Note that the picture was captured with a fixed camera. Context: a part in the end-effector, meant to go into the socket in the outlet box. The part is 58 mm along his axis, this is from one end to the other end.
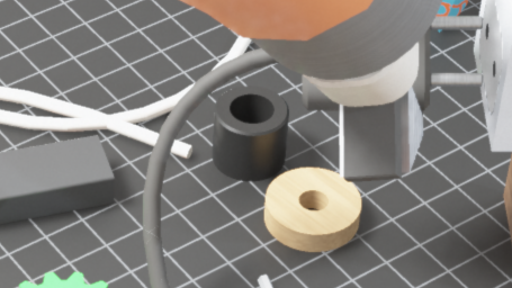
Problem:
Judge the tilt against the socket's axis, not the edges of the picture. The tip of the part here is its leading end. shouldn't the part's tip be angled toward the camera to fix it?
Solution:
no
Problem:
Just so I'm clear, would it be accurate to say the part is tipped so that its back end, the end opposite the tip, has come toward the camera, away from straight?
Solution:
No
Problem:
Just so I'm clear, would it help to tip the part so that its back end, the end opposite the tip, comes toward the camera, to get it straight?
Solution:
Yes
